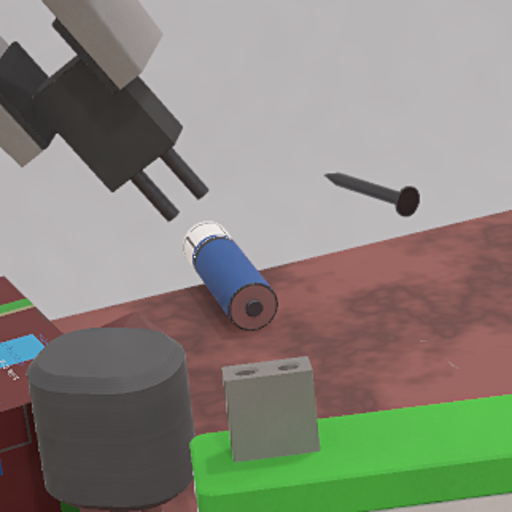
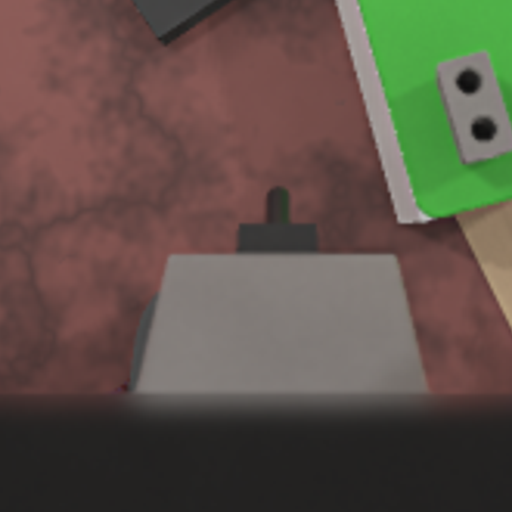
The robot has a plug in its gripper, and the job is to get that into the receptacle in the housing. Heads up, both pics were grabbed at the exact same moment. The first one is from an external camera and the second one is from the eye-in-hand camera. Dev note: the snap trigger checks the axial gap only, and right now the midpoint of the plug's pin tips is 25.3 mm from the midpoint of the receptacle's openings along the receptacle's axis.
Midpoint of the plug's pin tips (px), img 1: (188, 205)
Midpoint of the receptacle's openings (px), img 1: (266, 368)
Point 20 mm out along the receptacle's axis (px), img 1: (255, 266)
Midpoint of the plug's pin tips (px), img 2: (278, 222)
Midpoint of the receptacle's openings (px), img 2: (476, 105)
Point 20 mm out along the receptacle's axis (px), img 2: (485, 90)
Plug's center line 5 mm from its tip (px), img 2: (278, 245)
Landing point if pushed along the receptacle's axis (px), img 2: (304, 217)
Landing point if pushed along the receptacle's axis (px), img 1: (203, 326)

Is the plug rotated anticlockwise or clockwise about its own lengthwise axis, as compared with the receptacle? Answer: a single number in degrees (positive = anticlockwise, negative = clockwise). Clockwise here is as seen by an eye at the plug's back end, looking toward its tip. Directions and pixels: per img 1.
-17

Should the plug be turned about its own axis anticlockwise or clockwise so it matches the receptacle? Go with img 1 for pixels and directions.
Anticlockwise

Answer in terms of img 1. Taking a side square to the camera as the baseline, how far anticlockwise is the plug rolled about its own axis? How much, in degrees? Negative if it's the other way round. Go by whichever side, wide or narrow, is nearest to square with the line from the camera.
-24

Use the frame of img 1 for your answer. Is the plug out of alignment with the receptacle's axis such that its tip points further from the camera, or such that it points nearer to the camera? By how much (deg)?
Further, 1°

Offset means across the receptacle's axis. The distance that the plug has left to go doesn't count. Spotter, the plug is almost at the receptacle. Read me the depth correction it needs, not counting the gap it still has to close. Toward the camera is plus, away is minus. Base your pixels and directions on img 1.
+31 mm

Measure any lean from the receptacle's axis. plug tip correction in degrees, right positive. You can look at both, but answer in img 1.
-34

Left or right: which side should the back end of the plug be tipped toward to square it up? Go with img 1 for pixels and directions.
Right

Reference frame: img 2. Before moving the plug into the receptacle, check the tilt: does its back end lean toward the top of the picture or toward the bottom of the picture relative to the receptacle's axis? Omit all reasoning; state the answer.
Down

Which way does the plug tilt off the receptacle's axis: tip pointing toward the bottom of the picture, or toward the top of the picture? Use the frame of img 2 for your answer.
Up
